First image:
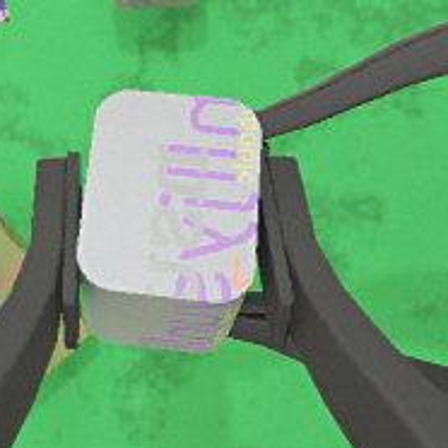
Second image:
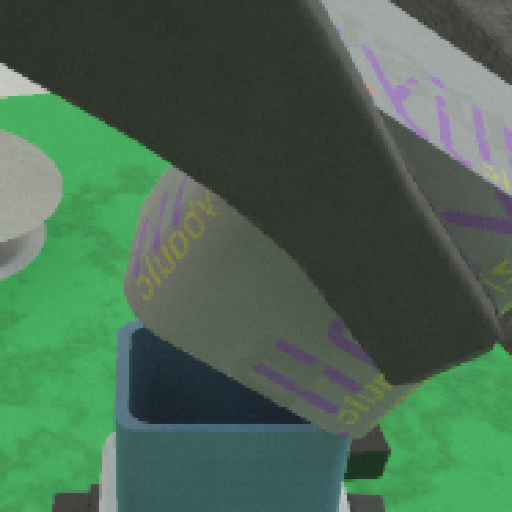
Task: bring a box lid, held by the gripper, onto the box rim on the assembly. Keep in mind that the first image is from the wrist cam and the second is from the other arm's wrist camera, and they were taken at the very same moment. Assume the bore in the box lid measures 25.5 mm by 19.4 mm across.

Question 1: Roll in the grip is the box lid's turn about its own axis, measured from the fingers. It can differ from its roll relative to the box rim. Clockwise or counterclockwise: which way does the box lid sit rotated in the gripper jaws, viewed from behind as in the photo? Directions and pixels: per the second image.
Clockwise
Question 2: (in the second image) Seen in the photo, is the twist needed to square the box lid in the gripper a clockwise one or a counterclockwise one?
It's a counterclockwise twist.
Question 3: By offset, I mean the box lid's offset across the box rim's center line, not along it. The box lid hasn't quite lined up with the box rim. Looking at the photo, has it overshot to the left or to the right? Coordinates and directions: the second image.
It has overshot to the right.
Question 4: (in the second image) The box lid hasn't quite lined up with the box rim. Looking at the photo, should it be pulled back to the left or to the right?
It should be pulled back to the left.
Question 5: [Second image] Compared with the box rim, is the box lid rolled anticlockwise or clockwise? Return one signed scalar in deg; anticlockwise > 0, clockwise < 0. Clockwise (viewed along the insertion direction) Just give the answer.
-7.2
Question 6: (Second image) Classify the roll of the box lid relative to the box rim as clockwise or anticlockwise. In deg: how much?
clockwise, 7.2°
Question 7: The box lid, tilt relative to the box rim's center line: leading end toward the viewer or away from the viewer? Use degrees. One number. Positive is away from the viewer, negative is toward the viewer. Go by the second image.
+0.6
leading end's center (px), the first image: (161, 258)
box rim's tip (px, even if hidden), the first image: (163, 259)
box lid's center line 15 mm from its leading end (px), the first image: (166, 225)
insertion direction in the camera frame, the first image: [0.10, -0.07, 0.99]
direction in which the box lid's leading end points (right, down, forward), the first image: [0.04, 0.45, 0.89]
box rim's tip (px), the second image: (230, 372)
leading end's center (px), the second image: (253, 314)
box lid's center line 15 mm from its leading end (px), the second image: (347, 209)
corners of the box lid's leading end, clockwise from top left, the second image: (146, 182), (365, 314), (369, 457), (113, 313)
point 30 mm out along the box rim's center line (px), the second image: (249, 109)
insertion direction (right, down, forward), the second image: [0.02, 0.73, 0.68]
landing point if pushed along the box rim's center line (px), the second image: (248, 370)
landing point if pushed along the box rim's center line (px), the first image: (161, 248)
